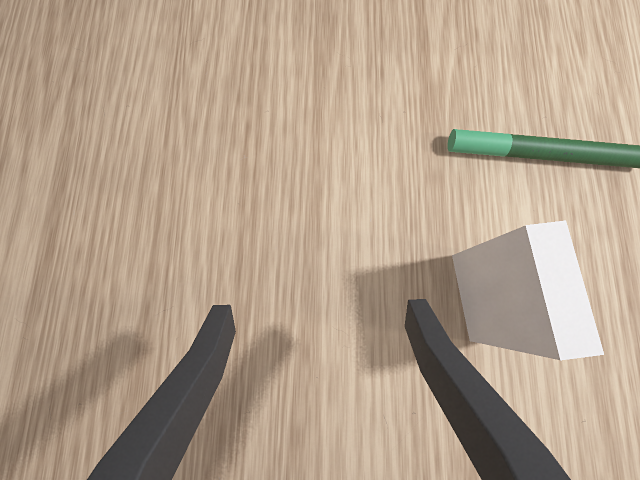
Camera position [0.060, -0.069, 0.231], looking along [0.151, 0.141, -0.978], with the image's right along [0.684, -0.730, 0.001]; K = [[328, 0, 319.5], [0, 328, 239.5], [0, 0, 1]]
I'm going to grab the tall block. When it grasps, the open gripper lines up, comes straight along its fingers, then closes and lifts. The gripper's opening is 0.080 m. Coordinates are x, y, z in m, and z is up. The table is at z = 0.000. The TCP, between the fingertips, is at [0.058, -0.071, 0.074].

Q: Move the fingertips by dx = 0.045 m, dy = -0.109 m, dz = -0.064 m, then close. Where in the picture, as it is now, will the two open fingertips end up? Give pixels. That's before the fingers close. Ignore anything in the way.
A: [432, 385] and [558, 381]

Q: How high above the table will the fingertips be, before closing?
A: 0.010 m

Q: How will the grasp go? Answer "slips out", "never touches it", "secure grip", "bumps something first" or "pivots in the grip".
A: never touches it

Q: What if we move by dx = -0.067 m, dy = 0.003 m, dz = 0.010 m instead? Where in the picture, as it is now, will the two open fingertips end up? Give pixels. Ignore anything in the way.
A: [101, 439] and [300, 432]

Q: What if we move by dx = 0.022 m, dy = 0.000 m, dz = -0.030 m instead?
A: [275, 287] and [417, 283]

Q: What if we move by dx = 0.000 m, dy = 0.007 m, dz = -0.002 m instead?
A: [224, 308] and [394, 303]

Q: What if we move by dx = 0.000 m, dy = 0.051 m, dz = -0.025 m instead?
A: [181, 253] and [324, 249]

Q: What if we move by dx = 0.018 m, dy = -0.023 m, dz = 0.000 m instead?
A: [296, 325] and [469, 320]

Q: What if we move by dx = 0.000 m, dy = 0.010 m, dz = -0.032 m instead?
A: [235, 304] and [378, 300]

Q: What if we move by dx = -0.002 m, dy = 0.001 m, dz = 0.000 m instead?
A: [229, 321] and [401, 316]

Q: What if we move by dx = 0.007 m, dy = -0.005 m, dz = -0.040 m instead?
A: [265, 313] and [402, 309]
